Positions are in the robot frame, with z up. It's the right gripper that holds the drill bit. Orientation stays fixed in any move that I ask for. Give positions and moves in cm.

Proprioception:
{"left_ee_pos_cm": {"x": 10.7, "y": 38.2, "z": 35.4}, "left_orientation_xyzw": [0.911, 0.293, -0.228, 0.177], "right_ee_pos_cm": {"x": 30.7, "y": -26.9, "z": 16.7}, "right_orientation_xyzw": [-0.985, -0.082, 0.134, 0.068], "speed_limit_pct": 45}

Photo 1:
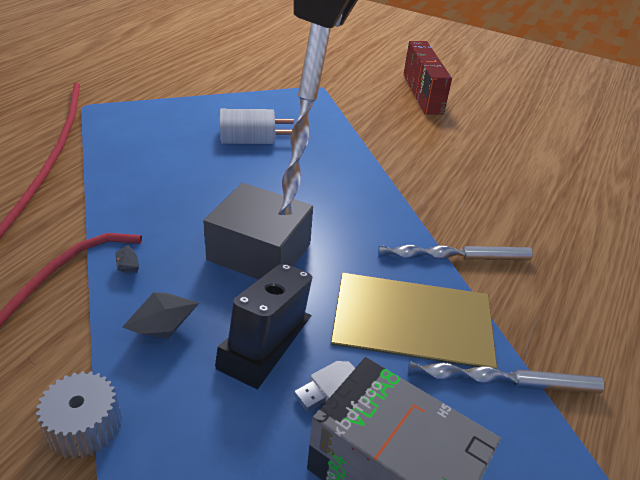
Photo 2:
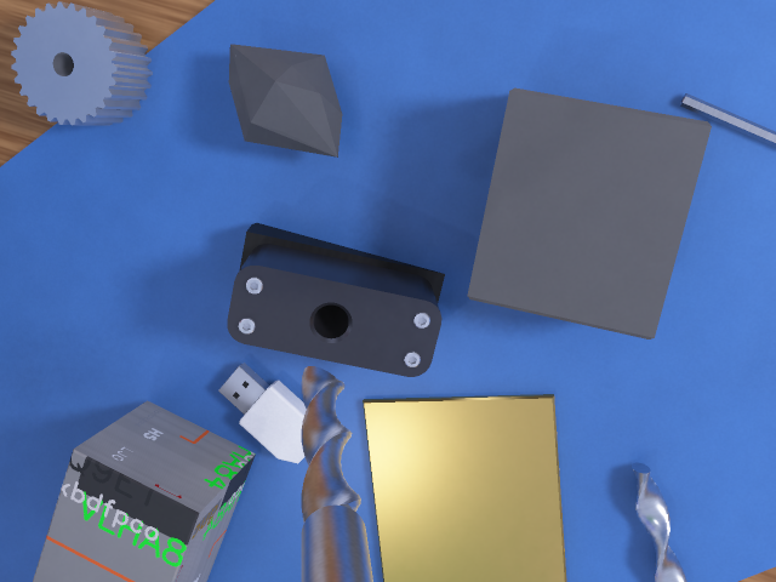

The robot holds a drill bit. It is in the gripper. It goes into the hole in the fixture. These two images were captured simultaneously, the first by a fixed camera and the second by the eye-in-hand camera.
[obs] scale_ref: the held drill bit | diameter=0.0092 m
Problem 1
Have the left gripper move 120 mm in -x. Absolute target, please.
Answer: {"x": -1.3, "y": 38.2, "z": 35.4}
